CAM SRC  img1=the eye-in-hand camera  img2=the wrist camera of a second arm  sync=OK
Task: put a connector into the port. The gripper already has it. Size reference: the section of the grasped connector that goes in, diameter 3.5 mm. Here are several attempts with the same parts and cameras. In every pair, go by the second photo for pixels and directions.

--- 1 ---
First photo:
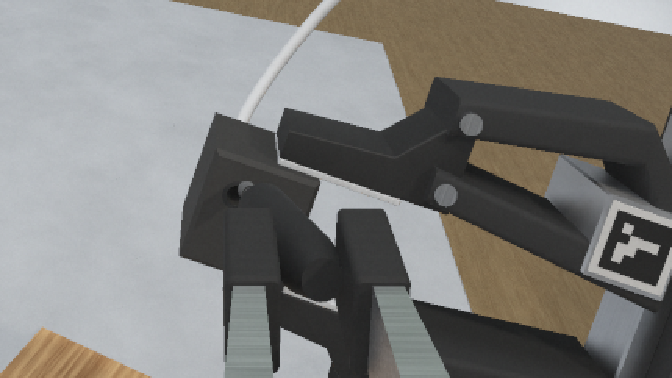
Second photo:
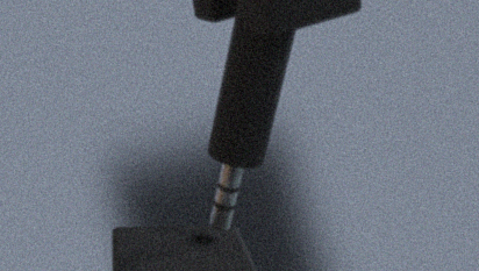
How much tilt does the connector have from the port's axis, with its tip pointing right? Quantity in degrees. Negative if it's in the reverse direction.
-9

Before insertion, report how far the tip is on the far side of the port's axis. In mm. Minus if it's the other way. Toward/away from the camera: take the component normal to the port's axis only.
-0.4
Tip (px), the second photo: (219,226)
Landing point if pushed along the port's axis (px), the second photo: (218,241)
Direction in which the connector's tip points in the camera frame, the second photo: [-0.13, 0.91, 0.39]

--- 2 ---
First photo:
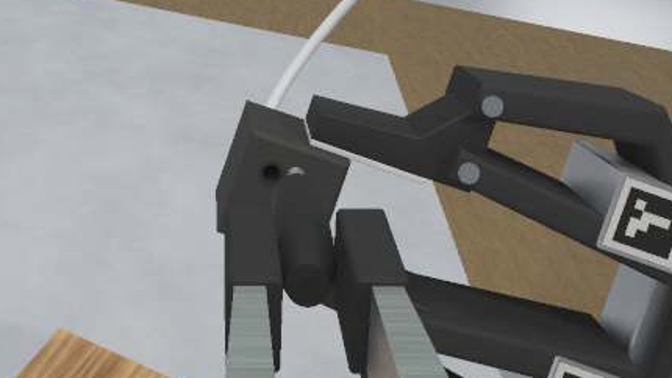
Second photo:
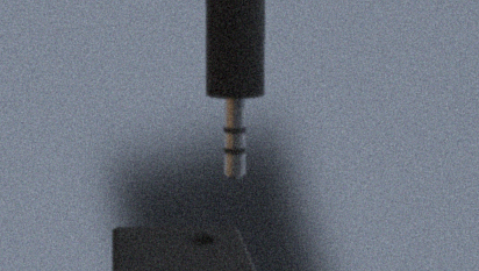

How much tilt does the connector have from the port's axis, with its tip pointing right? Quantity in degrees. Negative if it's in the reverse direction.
2

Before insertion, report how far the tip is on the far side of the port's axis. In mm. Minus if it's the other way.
-1.5
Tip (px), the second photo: (234,176)
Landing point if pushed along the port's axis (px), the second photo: (231,245)
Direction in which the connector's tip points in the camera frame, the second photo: [0.04, 0.98, 0.20]

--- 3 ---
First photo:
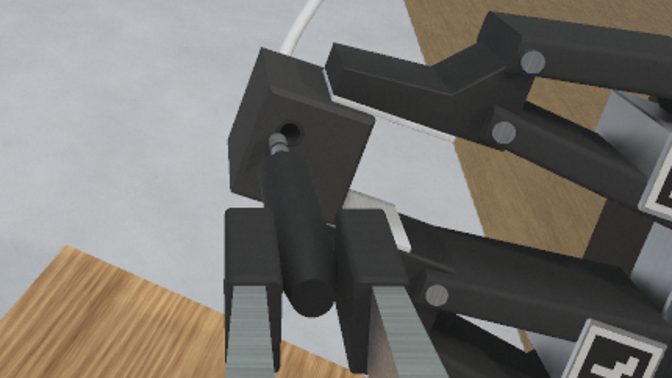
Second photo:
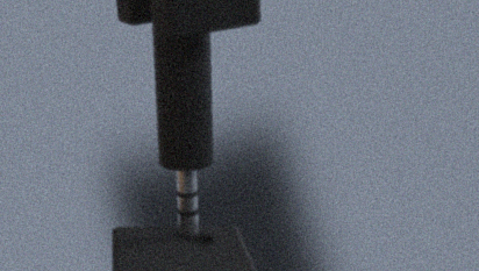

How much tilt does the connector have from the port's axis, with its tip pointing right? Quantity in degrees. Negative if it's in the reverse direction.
3

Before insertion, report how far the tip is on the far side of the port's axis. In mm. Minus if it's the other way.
1.7
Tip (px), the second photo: (188,233)
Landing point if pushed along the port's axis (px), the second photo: (188,235)
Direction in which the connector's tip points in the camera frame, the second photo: [0.07, 0.95, 0.30]

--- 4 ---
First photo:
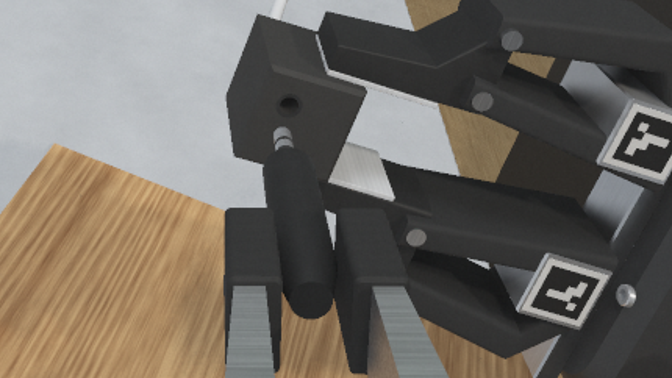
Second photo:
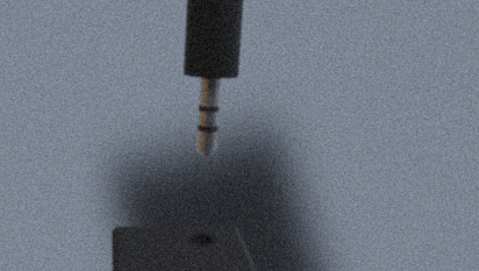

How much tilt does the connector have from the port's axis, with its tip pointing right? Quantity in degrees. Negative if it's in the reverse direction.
-2

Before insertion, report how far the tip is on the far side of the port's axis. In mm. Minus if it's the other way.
4.1
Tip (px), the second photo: (206,153)
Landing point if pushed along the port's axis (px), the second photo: (204,230)
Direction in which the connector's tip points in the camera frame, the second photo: [-0.03, 0.98, 0.20]
